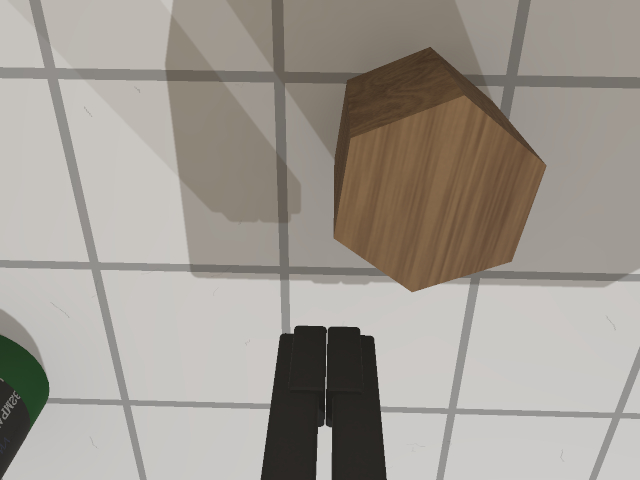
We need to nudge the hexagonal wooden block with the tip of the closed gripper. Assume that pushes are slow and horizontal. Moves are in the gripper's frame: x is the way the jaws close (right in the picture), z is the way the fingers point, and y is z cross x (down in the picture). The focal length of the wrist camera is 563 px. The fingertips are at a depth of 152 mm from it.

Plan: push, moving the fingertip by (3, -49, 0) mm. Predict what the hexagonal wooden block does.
It slides, and turns clockwise by about 25° (seen from above).
